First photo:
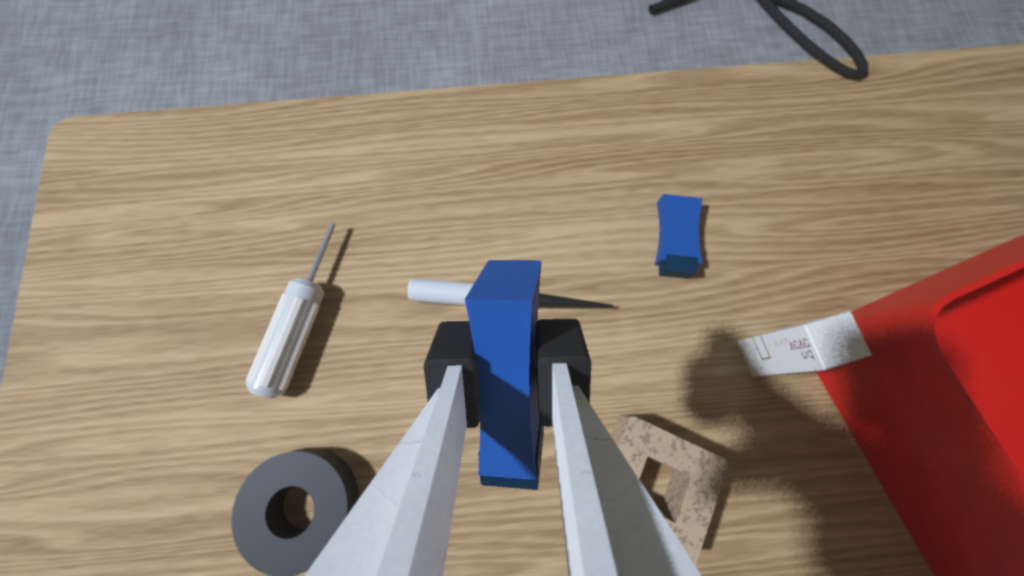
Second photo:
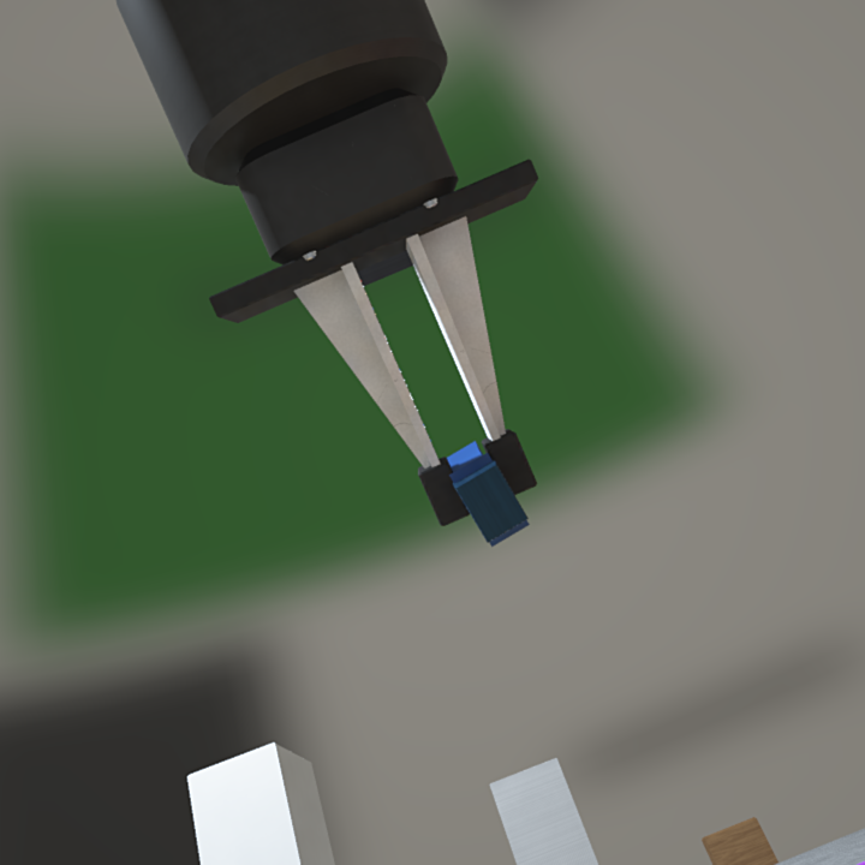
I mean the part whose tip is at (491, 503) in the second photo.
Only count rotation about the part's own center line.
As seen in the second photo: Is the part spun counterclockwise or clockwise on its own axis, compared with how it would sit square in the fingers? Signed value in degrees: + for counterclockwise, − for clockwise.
7

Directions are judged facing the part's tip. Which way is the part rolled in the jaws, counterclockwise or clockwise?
counterclockwise

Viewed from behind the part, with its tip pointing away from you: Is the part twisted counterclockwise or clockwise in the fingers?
clockwise

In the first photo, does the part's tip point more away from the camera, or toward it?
away
